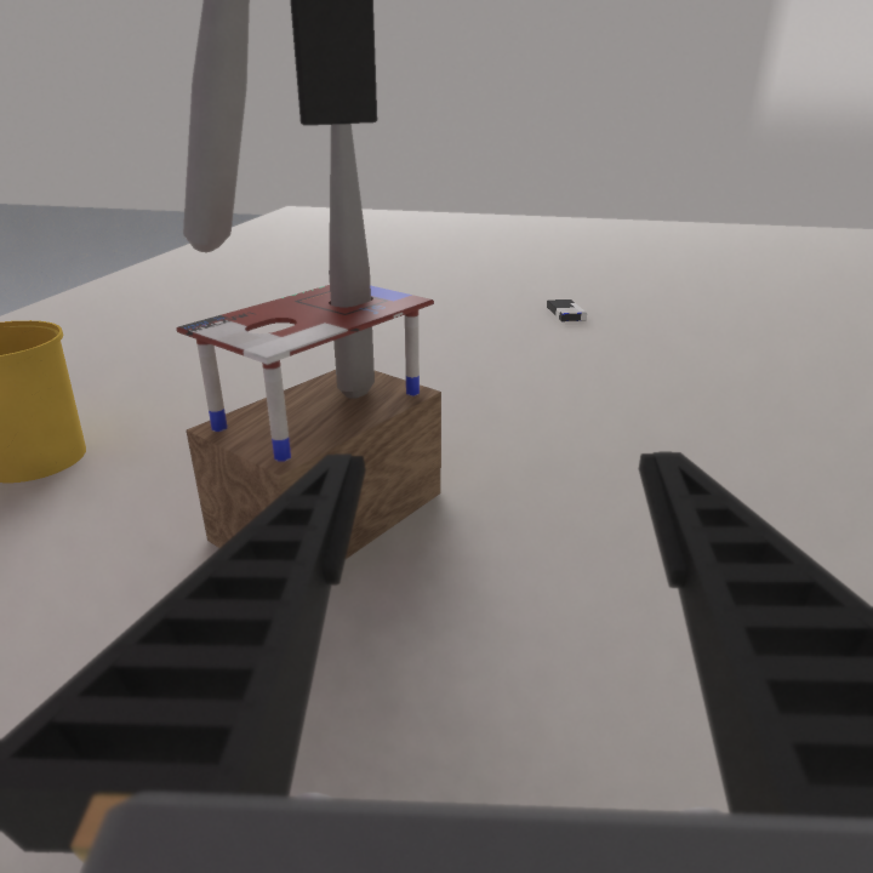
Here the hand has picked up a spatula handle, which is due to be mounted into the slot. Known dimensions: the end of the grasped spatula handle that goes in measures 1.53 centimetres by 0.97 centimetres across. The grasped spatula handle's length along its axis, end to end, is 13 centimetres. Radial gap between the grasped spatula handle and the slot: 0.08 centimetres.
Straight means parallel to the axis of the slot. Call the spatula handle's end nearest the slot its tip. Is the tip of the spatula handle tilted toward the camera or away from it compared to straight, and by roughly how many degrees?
Away from the camera, 18°

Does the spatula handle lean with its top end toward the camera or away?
toward

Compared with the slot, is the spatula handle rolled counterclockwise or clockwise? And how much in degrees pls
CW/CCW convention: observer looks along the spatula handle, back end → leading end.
19 degrees counterclockwise

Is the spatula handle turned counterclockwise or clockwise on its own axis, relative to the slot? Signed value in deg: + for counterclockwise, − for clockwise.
19

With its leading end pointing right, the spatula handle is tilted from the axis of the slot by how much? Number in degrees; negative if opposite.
-12

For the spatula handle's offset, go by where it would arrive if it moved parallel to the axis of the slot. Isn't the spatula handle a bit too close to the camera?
No

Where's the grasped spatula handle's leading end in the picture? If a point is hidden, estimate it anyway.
(206, 245)

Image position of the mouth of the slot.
(271, 325)

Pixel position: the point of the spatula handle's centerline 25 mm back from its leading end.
(213, 161)

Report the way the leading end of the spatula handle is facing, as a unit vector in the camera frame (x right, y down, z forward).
[-0.30, 0.72, 0.63]

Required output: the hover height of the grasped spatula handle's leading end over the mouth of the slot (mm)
23.6

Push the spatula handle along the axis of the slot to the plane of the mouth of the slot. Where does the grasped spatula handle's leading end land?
(218, 323)
